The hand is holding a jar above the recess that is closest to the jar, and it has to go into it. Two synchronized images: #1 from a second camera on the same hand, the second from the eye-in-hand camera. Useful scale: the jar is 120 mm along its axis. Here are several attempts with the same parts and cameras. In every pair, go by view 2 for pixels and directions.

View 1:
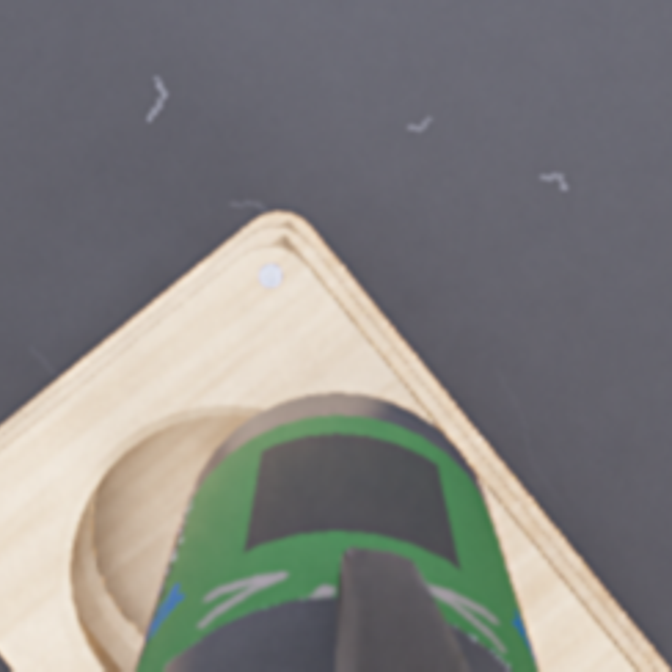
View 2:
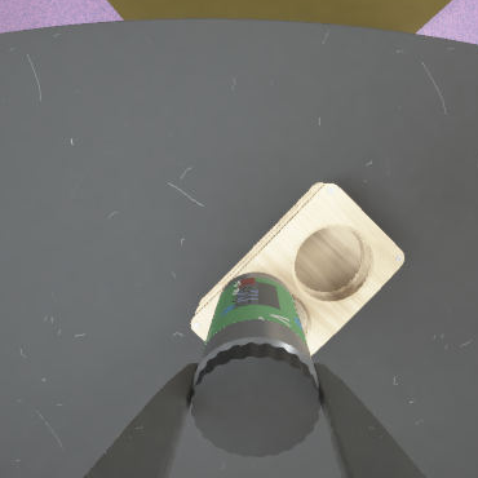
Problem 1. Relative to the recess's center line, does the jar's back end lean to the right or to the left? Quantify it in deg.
0 degrees

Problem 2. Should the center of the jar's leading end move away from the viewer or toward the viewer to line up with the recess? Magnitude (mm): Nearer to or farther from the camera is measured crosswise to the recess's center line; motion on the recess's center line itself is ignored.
17.8 mm away

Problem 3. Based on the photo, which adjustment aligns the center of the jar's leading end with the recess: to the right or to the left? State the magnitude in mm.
9.0 mm right
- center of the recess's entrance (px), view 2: [270, 327]

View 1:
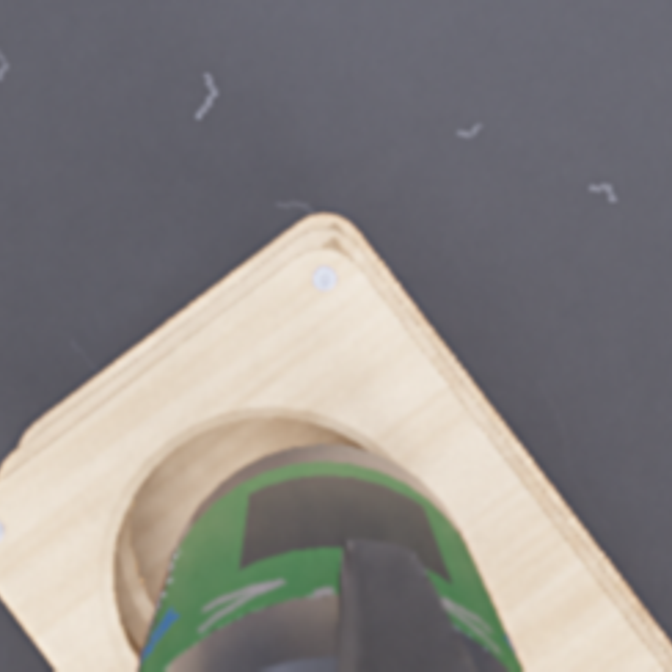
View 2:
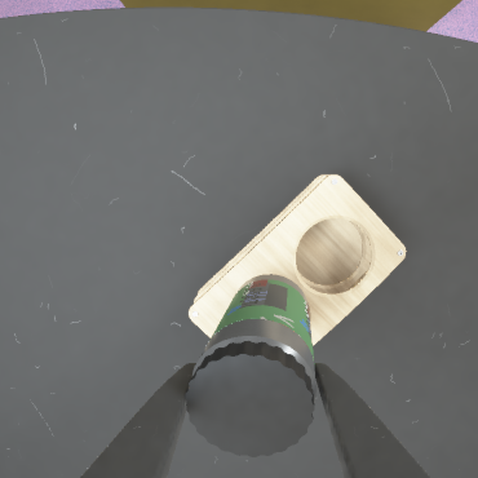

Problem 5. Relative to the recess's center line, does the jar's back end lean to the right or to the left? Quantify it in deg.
6 degrees left

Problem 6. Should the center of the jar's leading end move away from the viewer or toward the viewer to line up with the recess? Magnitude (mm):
8.5 mm away

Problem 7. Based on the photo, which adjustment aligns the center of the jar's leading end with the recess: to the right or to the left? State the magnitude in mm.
1.2 mm left
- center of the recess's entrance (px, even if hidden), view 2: [269, 318]

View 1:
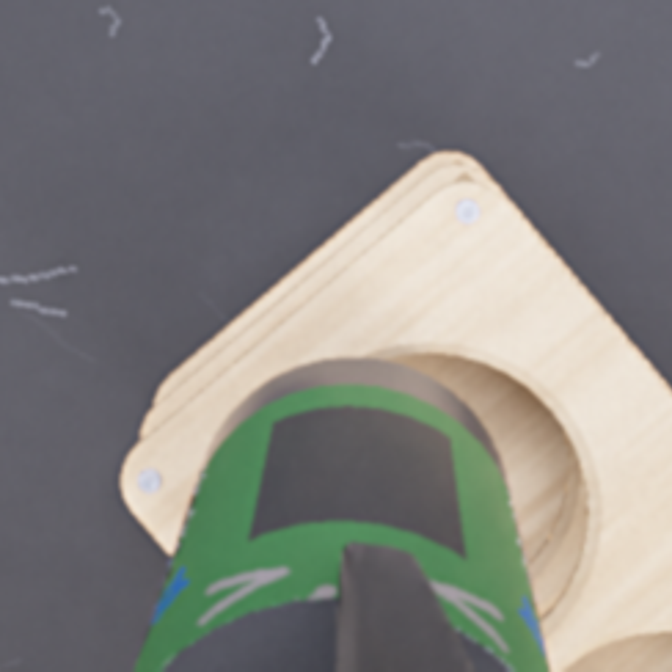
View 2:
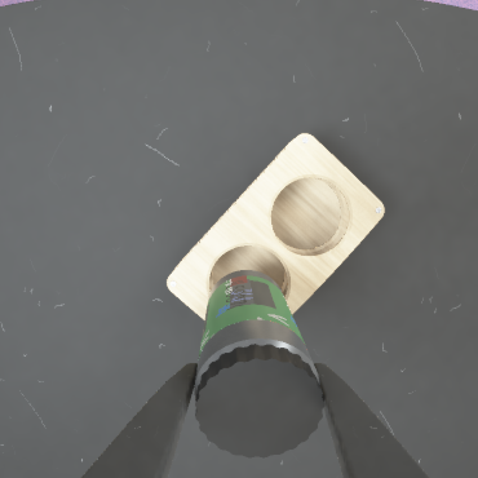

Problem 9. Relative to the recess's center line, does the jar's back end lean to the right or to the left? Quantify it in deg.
3 degrees right

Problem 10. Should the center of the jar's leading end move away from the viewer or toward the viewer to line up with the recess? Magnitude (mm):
12.9 mm toward

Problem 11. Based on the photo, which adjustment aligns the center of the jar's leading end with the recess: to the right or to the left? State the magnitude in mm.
1.5 mm right
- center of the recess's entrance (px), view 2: [248, 284]

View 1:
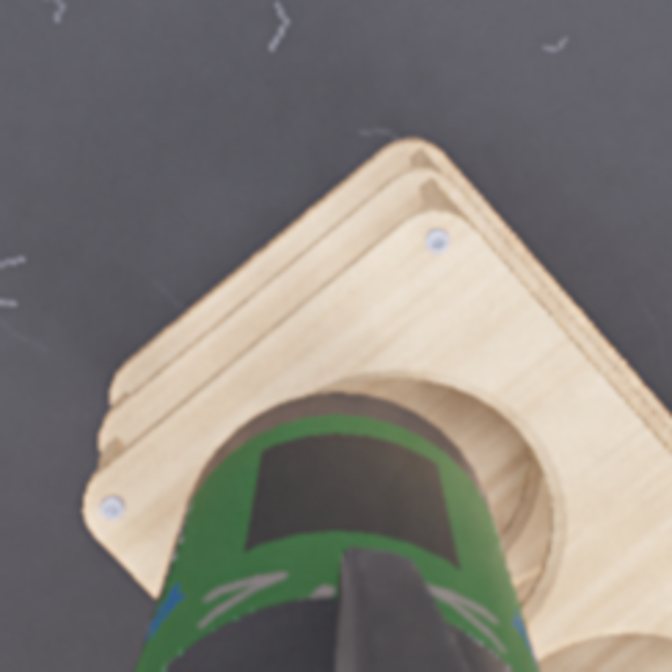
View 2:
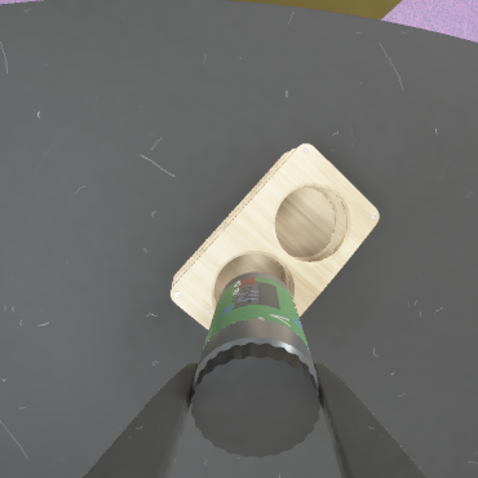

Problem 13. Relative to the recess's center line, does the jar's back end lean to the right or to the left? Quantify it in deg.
10 degrees left

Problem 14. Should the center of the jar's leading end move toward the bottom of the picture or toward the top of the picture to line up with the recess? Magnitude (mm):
9.7 mm up

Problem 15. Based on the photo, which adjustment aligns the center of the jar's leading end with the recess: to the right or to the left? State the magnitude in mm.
0.8 mm left
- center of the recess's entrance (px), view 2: [253, 292]

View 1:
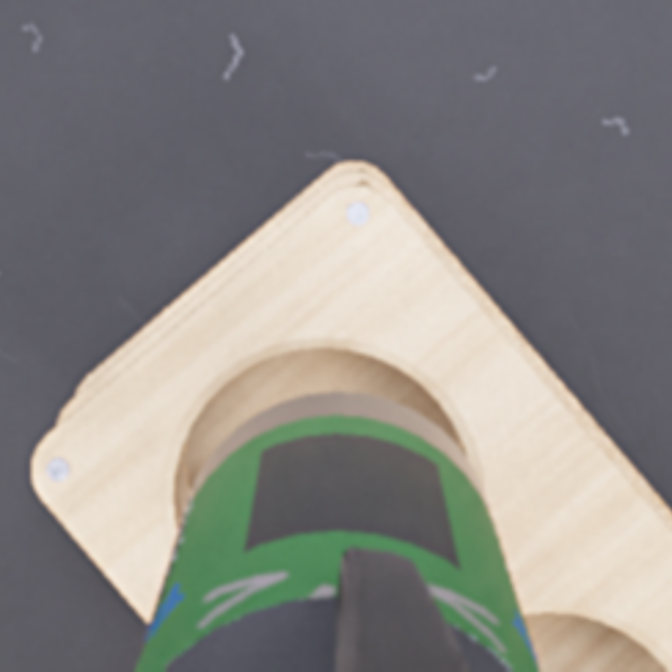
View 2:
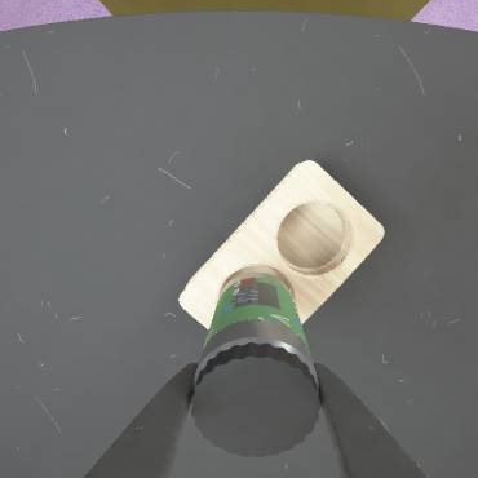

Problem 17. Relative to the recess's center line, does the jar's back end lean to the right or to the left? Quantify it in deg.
0 degrees

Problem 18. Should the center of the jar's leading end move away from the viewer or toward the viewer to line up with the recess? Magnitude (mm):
2.7 mm away

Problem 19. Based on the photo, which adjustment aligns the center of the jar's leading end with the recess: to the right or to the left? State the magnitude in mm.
0.4 mm left
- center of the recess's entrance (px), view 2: [255, 302]
